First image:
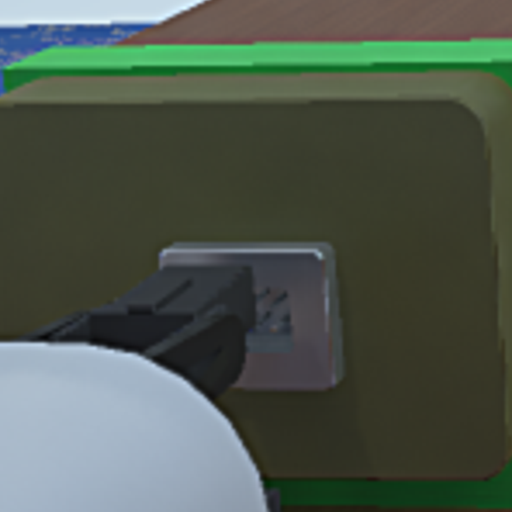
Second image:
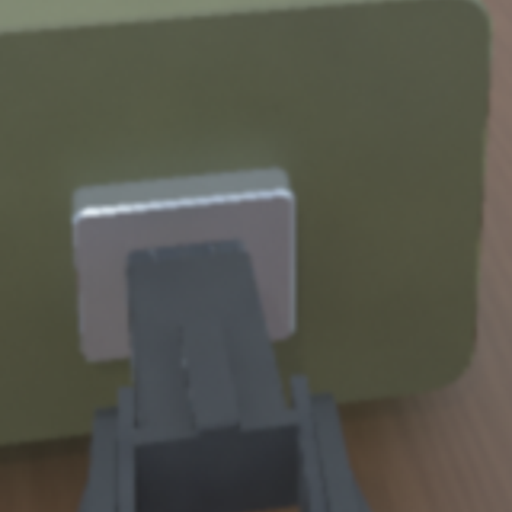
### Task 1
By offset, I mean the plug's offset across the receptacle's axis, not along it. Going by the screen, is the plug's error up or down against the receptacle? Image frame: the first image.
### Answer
The error is up on the screen.

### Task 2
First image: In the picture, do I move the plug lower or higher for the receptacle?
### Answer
Move it lower in the picture.

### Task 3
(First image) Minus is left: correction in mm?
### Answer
1 mm
